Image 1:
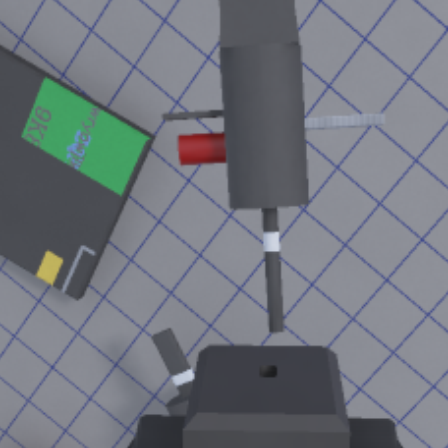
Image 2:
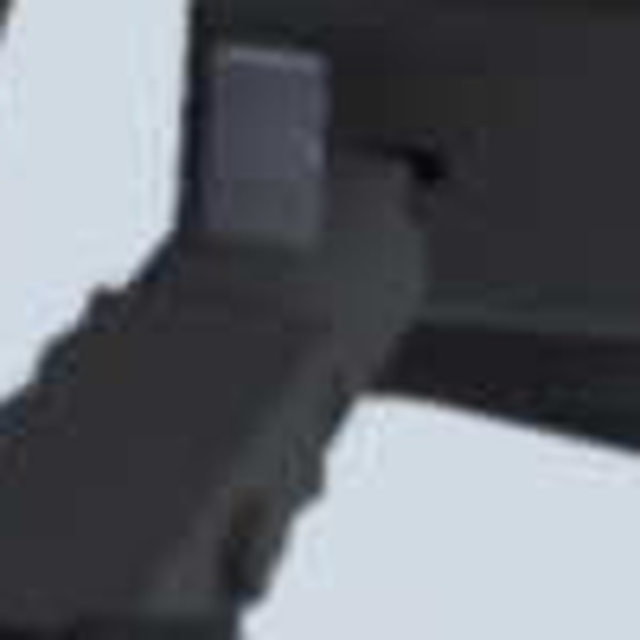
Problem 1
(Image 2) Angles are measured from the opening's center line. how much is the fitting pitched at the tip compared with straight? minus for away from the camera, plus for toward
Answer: +6°
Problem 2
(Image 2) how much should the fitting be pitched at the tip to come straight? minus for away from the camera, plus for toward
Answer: -6°
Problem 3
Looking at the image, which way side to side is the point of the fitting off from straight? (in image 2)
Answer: Right
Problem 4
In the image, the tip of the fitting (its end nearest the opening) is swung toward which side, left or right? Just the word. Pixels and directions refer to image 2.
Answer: right
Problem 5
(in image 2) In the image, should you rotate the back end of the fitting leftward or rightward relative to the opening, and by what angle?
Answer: Rightward, 7°
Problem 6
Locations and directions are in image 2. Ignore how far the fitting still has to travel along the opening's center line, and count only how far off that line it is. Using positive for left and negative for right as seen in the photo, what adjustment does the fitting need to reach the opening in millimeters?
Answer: -1.6 mm
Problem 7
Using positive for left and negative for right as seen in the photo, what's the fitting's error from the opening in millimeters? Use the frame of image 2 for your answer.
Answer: +1.6 mm
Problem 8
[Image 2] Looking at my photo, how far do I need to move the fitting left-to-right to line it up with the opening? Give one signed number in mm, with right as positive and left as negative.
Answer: +1.6 mm
